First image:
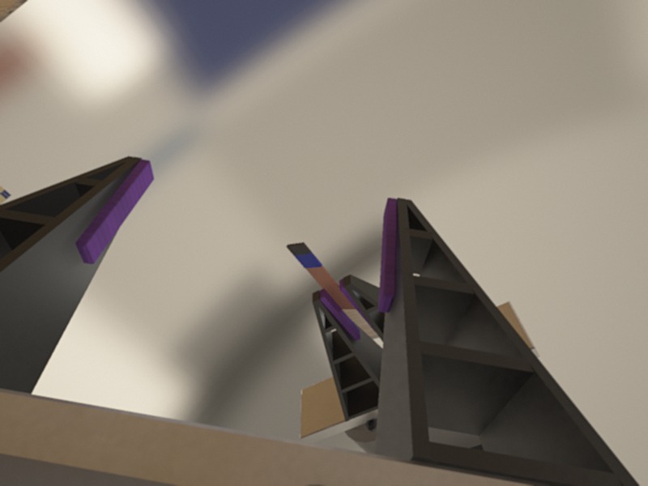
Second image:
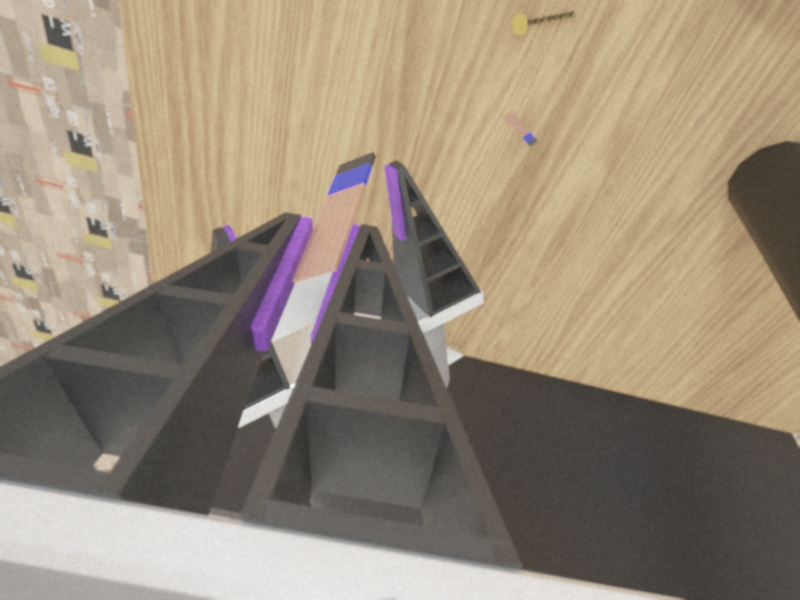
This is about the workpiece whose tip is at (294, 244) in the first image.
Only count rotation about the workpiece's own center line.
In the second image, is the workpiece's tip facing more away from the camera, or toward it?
away

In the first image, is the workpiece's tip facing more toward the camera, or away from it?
toward

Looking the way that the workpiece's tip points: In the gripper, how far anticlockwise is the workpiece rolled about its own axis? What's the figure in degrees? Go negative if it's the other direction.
+30.8
